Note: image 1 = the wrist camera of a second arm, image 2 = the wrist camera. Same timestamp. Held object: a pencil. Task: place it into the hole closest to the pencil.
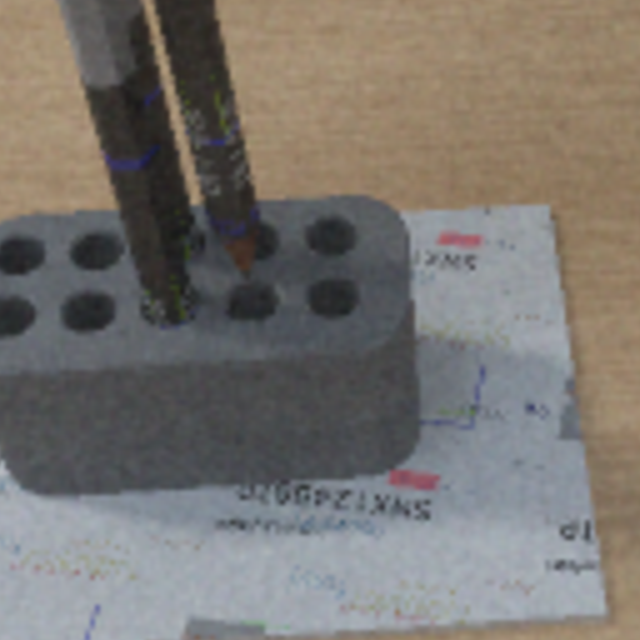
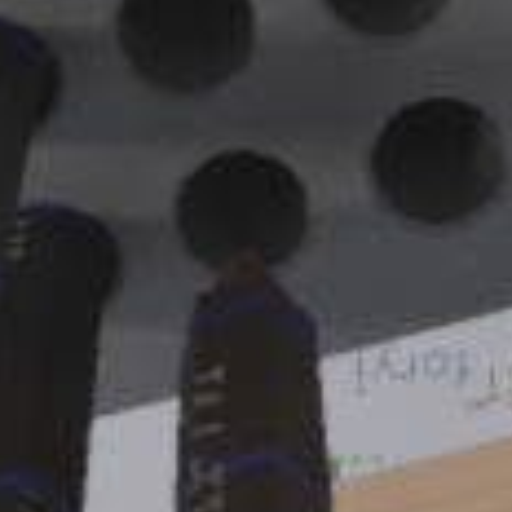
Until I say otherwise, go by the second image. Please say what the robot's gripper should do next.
It's lined up and straight, so push it straight in.

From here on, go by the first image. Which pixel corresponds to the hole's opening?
[252, 300]

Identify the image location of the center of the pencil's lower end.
[247, 278]

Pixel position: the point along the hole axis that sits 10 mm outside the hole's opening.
[245, 265]

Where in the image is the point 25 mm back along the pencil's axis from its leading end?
[226, 185]

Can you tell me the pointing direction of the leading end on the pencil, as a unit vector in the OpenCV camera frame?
[0.04, 0.65, 0.76]

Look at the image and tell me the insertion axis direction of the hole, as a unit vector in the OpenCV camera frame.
[0.02, 0.66, 0.75]

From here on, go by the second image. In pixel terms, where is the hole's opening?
[243, 217]

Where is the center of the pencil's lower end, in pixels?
[245, 249]

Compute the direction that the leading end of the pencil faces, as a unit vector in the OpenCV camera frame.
[-0.02, -0.41, 0.91]

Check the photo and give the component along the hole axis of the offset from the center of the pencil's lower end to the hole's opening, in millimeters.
6.4 mm

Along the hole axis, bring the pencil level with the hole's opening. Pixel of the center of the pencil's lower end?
[243, 217]

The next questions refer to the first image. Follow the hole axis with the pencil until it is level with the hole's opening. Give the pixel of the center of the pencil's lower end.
[252, 300]

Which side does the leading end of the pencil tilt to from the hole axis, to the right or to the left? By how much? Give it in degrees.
right, 1°
